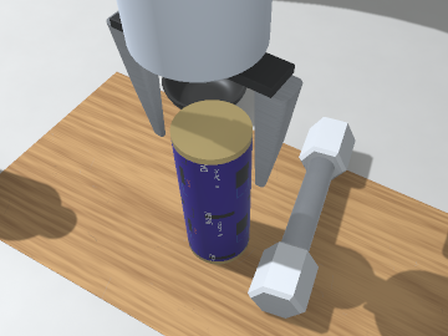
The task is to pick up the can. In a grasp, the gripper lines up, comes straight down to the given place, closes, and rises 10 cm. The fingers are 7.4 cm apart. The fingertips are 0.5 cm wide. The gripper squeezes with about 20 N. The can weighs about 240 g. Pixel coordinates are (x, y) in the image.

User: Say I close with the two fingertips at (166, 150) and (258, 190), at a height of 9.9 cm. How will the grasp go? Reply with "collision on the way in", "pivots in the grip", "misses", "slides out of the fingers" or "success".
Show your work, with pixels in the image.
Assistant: Way in: clear.
The fingers overlap it by 3.5 cm from their tips.
Width at the pads: 5.2 cm
Once gripped, the pads press on it about 10° from head-on.
Weight: about 240 g
Center of mass: (215, 191), 0.6 cm horizontally from the middle of where it's gripped
The pads can hold that.
Answer: success
